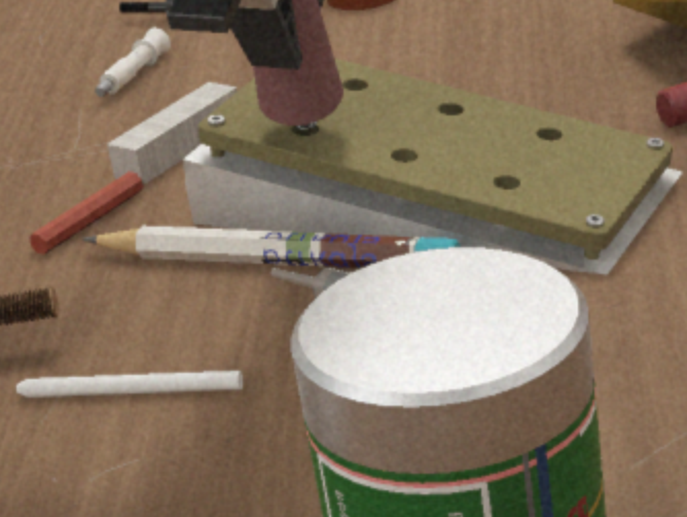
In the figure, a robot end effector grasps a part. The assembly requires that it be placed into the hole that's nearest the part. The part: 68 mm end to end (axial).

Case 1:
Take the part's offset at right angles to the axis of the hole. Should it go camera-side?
Yes.
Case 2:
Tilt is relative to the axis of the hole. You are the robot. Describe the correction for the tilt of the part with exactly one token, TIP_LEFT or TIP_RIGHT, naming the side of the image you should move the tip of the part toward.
TIP_LEFT
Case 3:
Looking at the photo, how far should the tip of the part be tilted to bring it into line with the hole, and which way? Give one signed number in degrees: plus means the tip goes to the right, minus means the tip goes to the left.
-8.5°
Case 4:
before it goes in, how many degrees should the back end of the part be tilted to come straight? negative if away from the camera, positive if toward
-14.9°
